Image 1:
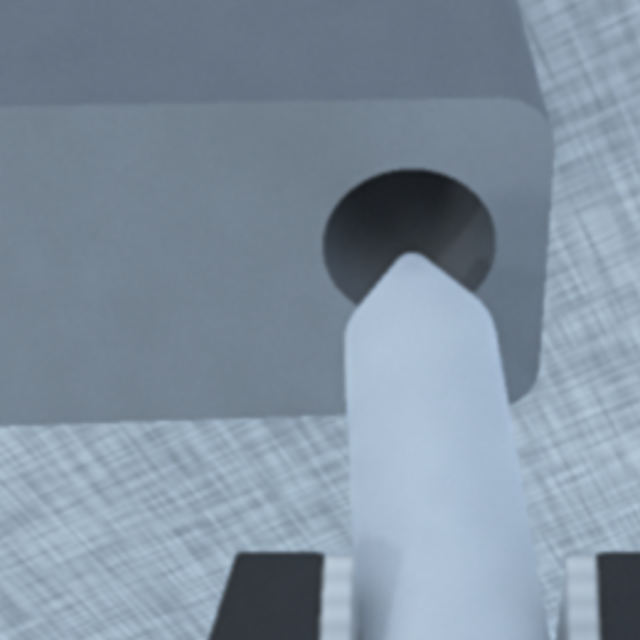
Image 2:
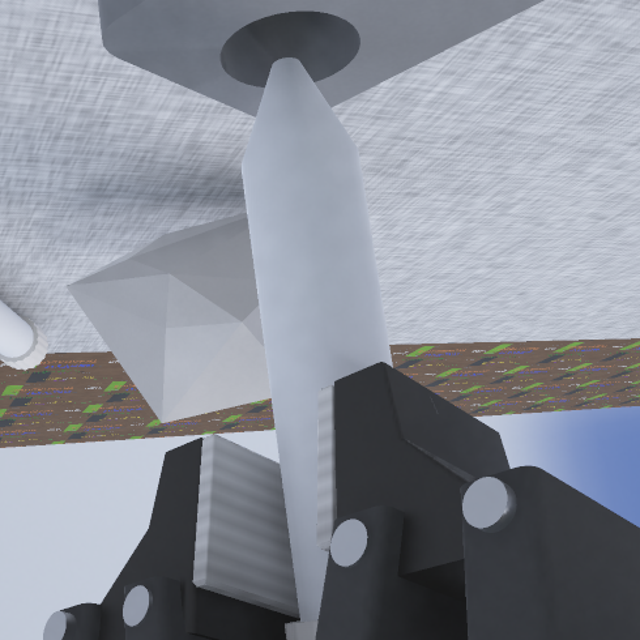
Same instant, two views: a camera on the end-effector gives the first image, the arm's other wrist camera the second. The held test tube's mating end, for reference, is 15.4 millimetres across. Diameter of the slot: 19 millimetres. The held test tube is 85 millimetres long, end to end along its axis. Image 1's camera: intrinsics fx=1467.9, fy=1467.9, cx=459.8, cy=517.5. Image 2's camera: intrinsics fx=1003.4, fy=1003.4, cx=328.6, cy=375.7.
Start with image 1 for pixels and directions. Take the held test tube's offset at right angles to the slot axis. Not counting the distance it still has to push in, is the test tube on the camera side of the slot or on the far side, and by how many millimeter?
On the far side, 1.3 mm.
